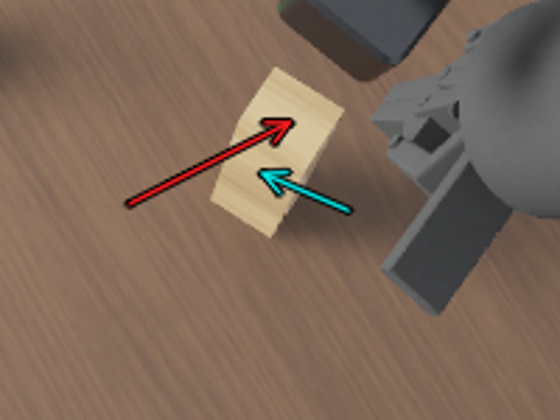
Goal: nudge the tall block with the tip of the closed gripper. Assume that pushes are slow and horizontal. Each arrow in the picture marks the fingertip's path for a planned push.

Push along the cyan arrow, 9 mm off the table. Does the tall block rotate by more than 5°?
Yes
